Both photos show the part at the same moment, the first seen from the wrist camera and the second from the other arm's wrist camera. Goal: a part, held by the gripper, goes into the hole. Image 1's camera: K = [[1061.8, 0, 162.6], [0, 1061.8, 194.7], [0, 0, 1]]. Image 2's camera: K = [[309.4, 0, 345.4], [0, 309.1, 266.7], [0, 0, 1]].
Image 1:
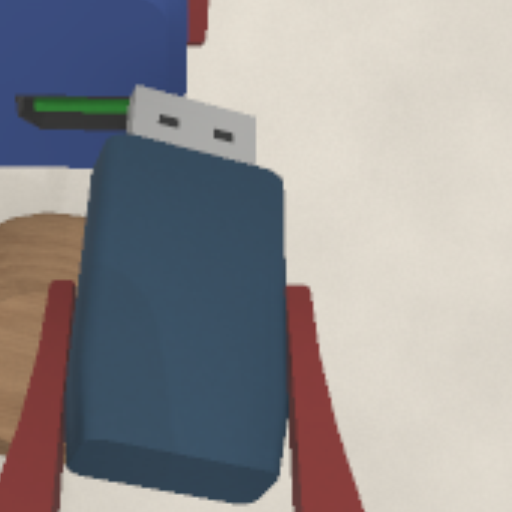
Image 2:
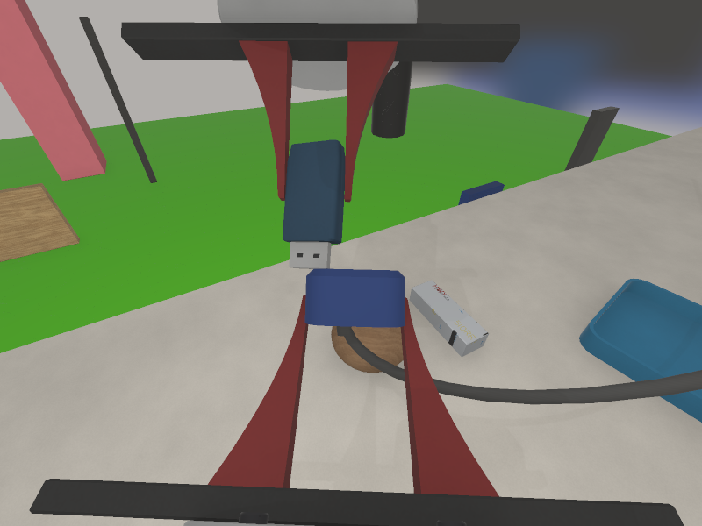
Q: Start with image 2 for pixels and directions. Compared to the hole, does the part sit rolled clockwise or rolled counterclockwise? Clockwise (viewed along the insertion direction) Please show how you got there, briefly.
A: Across its tip, its midline runs from (292, 267) to (329, 269)
Matched to the hole, that would run from (289, 267) to (330, 269)
So it's rolled about 18° clockwise
Answer: Clockwise

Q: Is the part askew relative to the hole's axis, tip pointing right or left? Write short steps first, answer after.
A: Tip at (310, 268)
30 mm back along its center line: (315, 182)
If it were straight, that would be at (312, 181)
The difference has a component of 2.8 px right
At about 2.92 px/mm, that's 2.8 / 2.92 = 1.0 mm
Its back end leans asin(1.0 / 30) = 2° that way, so its tip points left
Answer: Left

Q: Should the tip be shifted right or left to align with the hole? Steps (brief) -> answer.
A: Tip at (310, 268), hole at (345, 270)
Gap along the axis ≈ 0.3 mm
Pushed straight in, it lands at (310, 269)
Its miss has a component of 35.1 px left
Scale that way ≈ 2.93 px/mm
Offset = 35.1 / 2.93 = 12.0 mm
Answer: Right
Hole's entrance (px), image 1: (84, 113)
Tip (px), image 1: (190, 112)
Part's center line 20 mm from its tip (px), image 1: (183, 260)
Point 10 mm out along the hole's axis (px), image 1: (77, 181)
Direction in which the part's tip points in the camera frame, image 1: [0.05, -0.79, 0.62]
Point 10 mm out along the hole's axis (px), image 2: (346, 241)
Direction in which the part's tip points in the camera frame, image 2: [-0.06, 1.00, -0.05]
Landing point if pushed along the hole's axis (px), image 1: (190, 110)

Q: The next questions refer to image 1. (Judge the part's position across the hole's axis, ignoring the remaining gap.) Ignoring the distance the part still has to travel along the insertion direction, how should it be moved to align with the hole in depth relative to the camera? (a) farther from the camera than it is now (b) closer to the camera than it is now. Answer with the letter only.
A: a

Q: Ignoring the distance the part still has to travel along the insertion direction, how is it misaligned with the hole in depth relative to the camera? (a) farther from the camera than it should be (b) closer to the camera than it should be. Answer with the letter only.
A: b
